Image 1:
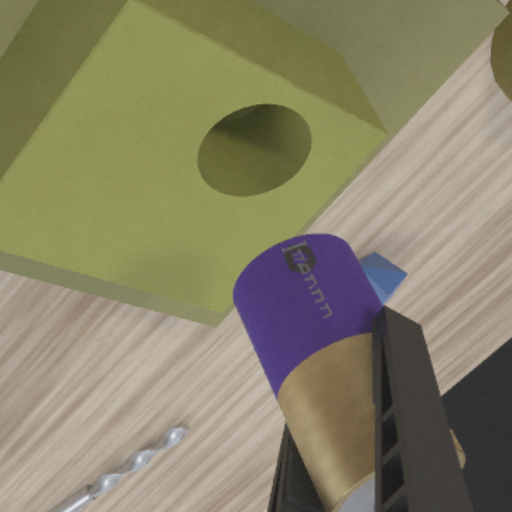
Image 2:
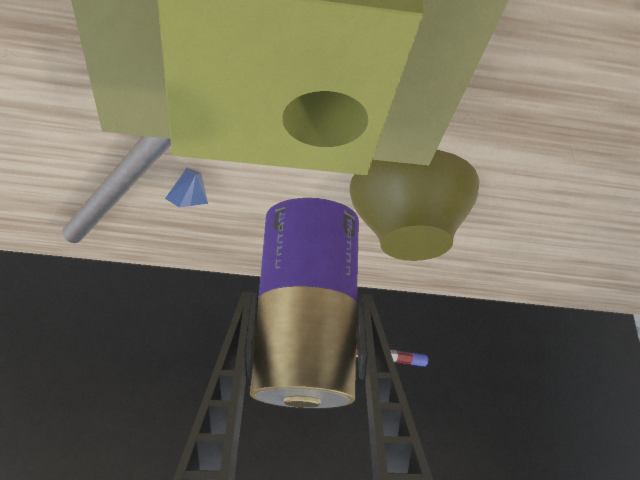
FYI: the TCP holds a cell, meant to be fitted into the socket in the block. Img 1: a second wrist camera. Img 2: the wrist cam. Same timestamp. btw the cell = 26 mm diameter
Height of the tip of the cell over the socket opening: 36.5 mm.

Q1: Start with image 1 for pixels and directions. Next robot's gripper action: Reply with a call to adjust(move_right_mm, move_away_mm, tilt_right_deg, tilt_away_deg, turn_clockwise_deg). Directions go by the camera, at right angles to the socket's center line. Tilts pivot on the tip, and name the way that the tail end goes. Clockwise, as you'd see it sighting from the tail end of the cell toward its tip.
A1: adjust(3.3, -0.6, -2, -5, 0)
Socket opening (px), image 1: (255, 152)
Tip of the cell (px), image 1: (293, 276)
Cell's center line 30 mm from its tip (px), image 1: (353, 397)
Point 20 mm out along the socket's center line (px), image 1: (282, 212)
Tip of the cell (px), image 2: (312, 218)
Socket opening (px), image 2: (325, 120)
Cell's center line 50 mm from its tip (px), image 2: (302, 399)
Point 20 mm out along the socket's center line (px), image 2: (323, 173)
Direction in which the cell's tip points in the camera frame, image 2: [0.05, -0.91, 0.41]
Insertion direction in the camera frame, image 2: [0.03, -0.87, 0.49]
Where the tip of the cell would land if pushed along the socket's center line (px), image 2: (315, 116)
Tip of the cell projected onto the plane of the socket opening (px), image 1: (243, 159)
